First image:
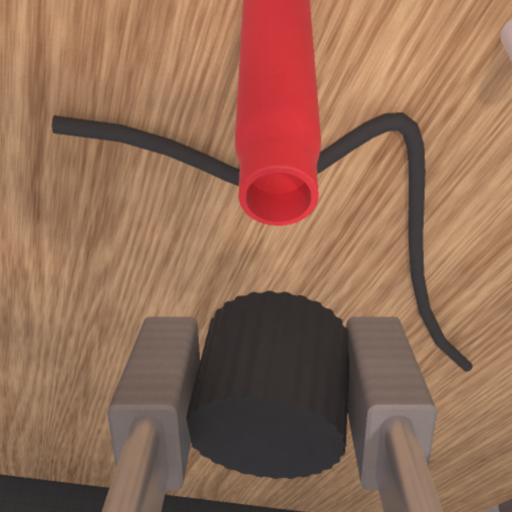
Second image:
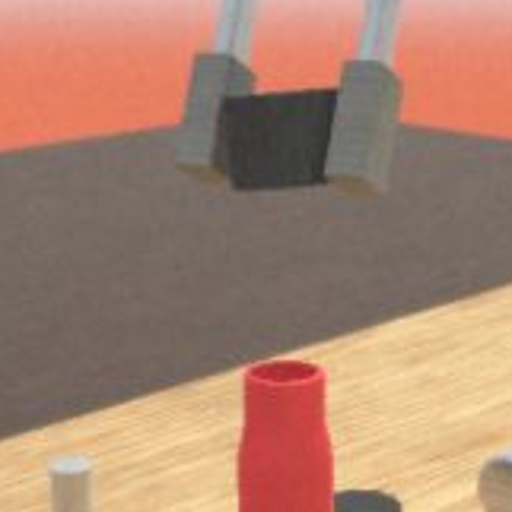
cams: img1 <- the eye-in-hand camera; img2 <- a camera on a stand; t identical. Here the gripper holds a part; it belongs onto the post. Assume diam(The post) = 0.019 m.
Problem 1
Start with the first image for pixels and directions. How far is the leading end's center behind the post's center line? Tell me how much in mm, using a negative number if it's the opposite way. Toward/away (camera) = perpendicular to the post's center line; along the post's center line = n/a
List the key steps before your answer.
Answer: The first image: leading end at [279, 339], post at [278, 198]
The second image: leading end at [289, 184], post at [284, 371]
Let g be the gap along the axis, d the offset away from the first image's camera, and s the offset to the right in the first image
s ≈ -0.2 mm
In the first image it looks 25.7 mm out along the axis: 0.68 g + 0.74 d = 25.7
In the second image it looks 42.7 mm out along the axis: 0.95 g - 0.27 d - 0.12 s = 42.7
Solving: g = 43.4 mm, d = -5.2 mm
Answer: -5.2
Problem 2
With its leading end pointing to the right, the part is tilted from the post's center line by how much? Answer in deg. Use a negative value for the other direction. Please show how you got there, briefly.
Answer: Leading end at [279, 339]
20 mm back along its center line: [264, 435]
If it were straight, that would be at [280, 440]
The difference has a component of 15.1 px to the left
At about 6.1 px/mm, that's 15.1 / 6.1 = 2.5 mm
Its tail end leans asin(2.5 / 20) = 7° that way, so its leading end points to the right
Answer: 7
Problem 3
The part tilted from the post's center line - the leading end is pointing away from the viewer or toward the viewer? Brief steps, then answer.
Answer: If it were straight, the part would be seen about 56° from end-on
It's seen about 52° from end-on
Its tail end leans 56 - 52 = 4° toward the viewer, so its leading end points away from the viewer
Answer: Away
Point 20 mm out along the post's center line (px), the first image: [279, 262]
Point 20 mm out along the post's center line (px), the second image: [283, 288]
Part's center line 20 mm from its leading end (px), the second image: [281, 96]
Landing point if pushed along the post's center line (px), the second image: [291, 365]
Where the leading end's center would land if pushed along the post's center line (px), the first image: [277, 182]
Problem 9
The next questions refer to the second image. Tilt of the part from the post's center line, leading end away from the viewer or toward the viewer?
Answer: Toward
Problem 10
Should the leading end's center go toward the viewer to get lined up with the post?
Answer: Yes
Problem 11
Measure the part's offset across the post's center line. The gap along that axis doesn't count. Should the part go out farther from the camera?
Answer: No
